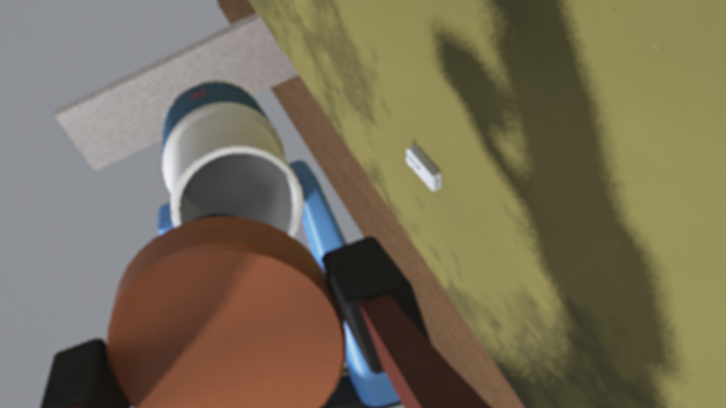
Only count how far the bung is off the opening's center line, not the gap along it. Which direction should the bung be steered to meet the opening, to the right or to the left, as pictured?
It should be steered to the right.
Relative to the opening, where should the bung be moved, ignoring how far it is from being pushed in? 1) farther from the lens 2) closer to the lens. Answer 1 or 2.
2
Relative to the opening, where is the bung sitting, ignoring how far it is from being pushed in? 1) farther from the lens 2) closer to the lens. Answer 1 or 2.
1
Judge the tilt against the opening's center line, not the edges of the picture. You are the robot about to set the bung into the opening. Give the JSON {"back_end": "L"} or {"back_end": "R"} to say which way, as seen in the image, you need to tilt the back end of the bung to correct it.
{"back_end": "R"}
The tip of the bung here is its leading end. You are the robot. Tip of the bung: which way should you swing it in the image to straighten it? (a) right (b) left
b
